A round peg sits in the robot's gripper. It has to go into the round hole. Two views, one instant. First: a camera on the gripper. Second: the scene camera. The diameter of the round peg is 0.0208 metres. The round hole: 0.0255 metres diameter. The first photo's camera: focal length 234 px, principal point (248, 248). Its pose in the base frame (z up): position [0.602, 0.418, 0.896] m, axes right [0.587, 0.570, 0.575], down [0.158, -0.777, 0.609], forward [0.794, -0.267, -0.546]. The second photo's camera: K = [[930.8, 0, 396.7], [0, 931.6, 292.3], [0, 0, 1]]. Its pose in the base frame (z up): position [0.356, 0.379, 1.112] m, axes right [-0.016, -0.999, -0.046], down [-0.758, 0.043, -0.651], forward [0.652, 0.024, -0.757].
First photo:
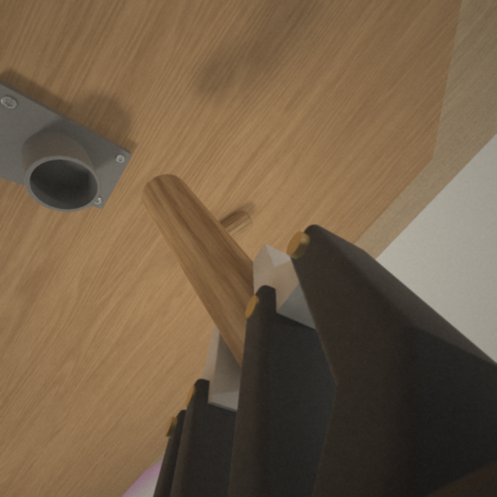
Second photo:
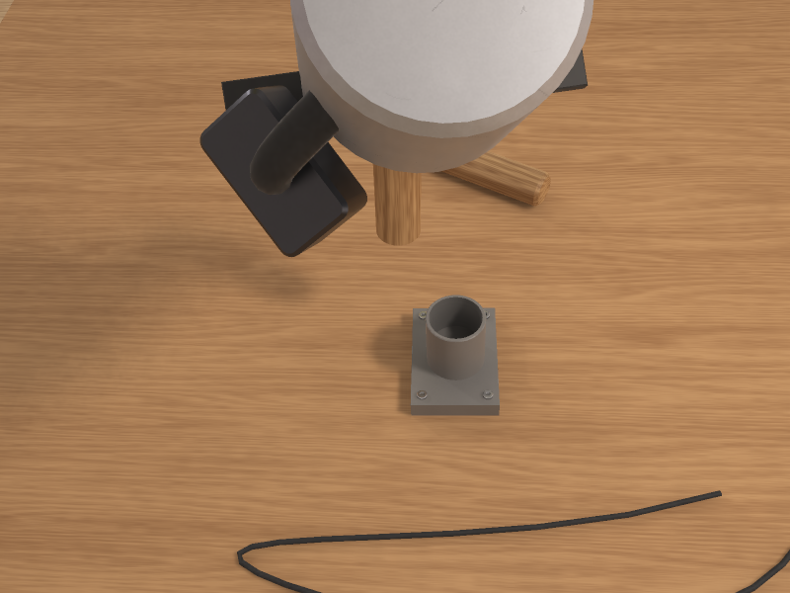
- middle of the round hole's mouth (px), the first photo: (66, 186)
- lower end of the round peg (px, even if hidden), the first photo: (164, 193)
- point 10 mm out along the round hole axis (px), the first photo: (69, 196)
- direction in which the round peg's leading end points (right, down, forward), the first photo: [-0.56, -0.63, 0.53]
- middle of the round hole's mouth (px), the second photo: (455, 317)
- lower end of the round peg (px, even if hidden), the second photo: (398, 232)
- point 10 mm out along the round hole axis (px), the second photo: (455, 304)
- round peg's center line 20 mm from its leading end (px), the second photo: (397, 201)
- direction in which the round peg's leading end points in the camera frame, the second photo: [0.02, 0.66, 0.75]
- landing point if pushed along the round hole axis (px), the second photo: (401, 280)
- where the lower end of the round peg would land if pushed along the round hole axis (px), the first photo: (140, 163)
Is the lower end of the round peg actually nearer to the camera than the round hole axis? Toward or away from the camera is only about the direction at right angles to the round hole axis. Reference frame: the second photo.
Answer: no
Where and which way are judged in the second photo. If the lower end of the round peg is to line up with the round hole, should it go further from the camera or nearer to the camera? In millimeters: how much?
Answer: nearer, 25 mm
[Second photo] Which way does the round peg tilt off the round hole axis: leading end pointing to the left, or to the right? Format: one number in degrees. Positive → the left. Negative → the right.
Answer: +2
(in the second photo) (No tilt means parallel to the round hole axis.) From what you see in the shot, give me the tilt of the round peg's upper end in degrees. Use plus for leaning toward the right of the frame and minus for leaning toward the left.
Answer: 2°
